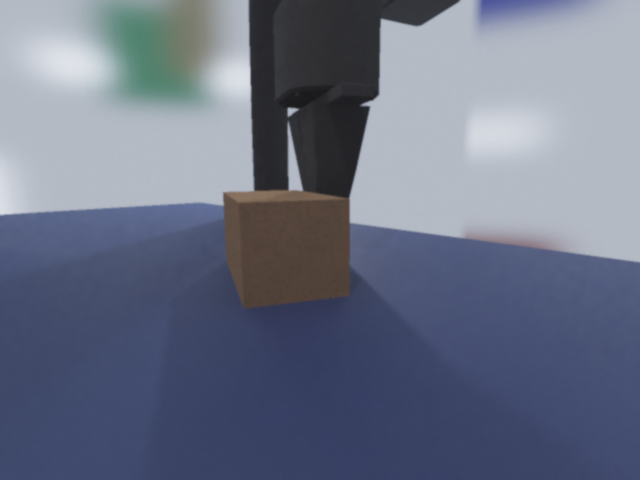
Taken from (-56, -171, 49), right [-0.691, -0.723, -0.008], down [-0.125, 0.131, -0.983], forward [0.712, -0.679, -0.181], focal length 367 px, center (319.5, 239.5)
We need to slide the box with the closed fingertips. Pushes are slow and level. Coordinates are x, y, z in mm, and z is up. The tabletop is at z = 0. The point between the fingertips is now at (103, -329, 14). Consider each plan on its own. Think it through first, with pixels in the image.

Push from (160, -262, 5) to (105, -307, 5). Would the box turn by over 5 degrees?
Center of mass: (276, 235)
Path: (182, 246) to (297, 248)
Looking along the push, its line passes 37 mm left of the center of mass.
Pushing on the left turns it clockwise.
Answer: Yes.

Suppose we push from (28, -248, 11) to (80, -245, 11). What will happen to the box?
Center of mass: (276, 235)
Path: (310, 292) to (222, 265)
Looking along the push, its line passes 32 mm left of the center of mass.
Pushing on the left turns it clockwise.
Answer: It slides, and turns clockwise by about 25° (seen from above).

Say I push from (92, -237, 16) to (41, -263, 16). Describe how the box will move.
Center of mass: (276, 235)
Path: (191, 254) to (316, 264)
Looking along the push, its line passes 31 mm right of the center of mass.
Pushing on the right turns it counterclockwise.
Answer: It slides, and turns counterclockwise by about 40° (seen from above).
